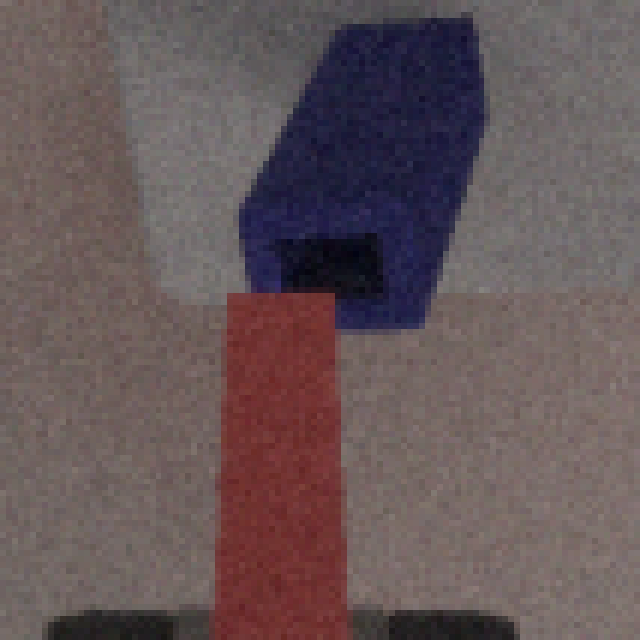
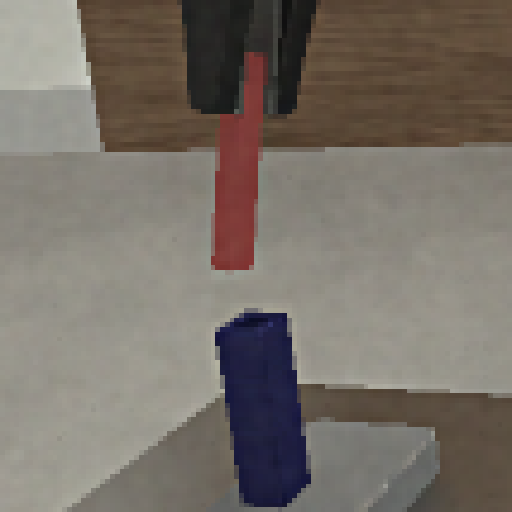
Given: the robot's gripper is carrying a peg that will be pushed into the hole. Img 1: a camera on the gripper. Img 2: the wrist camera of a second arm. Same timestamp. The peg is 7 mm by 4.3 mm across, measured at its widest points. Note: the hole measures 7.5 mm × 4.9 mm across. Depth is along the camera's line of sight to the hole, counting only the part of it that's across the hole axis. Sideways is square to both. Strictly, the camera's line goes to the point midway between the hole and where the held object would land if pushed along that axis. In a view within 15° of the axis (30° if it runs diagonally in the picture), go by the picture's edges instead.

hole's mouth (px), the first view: [329, 271]
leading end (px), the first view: [281, 321]
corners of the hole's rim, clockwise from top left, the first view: [272, 241], [376, 235], [386, 301], [283, 305]
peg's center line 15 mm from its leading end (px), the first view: [281, 464]
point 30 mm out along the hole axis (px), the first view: [229, 509]
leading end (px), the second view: [232, 268]
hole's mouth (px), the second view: [251, 321]
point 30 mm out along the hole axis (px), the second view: [228, 172]
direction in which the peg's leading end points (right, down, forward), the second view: [-0.11, 0.97, 0.20]
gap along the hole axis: 11 mm
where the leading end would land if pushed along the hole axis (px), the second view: [240, 322]
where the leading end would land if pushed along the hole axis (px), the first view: [314, 245]
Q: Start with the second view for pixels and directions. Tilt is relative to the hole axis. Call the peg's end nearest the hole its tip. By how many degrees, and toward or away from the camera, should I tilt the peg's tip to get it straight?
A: 6 degrees, away from the camera.
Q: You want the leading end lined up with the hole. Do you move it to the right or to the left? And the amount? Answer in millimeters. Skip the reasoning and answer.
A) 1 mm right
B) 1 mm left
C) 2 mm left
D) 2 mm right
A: D
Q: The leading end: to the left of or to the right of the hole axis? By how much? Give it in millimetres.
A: 2 mm left
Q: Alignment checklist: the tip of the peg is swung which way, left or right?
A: left
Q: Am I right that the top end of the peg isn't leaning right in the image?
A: No
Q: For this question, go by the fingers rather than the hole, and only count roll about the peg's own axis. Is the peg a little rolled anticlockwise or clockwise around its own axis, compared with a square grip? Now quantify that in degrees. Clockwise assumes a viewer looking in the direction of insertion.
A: 0°
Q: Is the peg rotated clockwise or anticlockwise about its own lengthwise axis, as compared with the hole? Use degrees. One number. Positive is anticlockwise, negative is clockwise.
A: -10
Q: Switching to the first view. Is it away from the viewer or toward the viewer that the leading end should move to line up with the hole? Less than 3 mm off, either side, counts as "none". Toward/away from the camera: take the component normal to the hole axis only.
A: none
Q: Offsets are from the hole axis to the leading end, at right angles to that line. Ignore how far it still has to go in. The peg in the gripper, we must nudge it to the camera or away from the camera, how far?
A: Away from the camera, 1 mm.
